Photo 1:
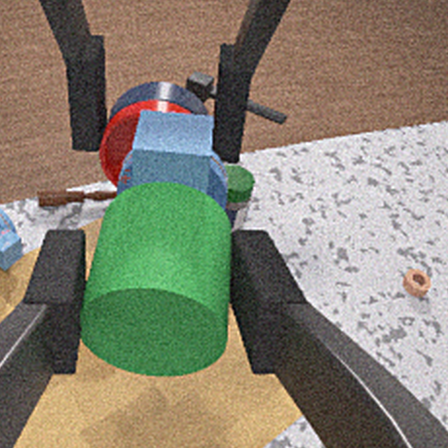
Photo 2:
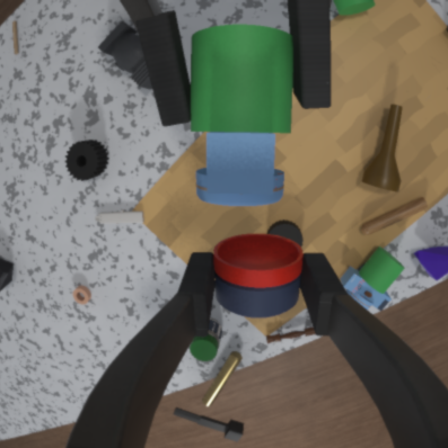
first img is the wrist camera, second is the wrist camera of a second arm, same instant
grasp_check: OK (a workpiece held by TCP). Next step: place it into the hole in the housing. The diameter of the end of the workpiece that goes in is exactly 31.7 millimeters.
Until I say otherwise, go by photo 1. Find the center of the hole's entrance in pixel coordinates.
[154, 159]
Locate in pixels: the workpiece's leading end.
[174, 176]
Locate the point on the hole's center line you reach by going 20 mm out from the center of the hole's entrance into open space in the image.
[148, 194]
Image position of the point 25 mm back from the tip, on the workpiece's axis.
[166, 234]
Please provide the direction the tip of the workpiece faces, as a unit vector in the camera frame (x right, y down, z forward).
[0.14, -0.76, 0.63]
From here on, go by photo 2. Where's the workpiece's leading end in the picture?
[239, 196]
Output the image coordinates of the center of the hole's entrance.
[258, 249]
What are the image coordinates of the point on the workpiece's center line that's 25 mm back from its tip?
[240, 128]
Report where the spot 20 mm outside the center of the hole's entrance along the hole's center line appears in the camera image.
[259, 205]
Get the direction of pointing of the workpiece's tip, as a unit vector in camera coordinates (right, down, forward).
[-0.02, 0.89, 0.45]
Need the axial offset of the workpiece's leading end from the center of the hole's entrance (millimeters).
28
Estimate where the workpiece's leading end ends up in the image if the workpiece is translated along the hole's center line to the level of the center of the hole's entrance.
[239, 263]
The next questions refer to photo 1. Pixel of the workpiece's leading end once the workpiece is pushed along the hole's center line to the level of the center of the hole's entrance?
[179, 128]
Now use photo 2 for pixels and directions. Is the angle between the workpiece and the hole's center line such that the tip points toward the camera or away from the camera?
toward
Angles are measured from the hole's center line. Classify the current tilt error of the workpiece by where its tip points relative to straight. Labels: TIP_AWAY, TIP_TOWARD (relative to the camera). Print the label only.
TIP_TOWARD
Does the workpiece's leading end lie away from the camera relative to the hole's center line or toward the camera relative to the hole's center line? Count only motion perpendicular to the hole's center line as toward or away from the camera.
toward
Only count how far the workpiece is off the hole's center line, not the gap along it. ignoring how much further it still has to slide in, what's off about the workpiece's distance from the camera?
it's too close
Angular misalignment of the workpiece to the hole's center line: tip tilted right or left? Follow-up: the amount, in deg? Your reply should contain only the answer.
0.9 degrees left
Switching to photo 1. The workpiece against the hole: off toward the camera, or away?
toward the camera
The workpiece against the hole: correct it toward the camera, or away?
away
